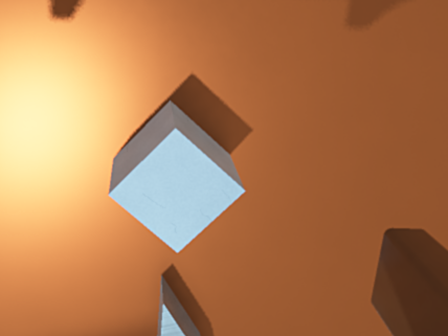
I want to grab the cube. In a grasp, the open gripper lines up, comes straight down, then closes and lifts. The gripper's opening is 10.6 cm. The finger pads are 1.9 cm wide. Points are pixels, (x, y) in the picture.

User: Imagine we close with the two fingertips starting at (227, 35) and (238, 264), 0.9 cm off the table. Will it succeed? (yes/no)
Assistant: no
